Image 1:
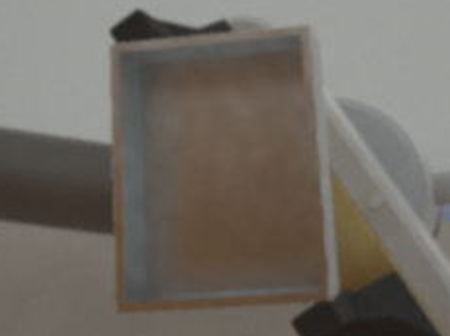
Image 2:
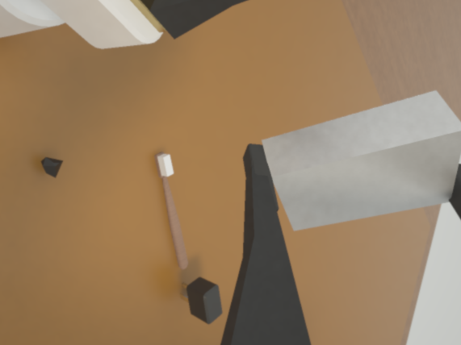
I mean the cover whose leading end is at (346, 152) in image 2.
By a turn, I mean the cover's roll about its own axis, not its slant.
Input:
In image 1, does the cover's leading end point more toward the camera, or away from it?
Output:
toward

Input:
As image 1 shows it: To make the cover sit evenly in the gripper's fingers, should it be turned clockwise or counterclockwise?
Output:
counterclockwise

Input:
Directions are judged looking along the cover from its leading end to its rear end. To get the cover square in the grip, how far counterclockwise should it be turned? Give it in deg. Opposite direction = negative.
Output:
30.4
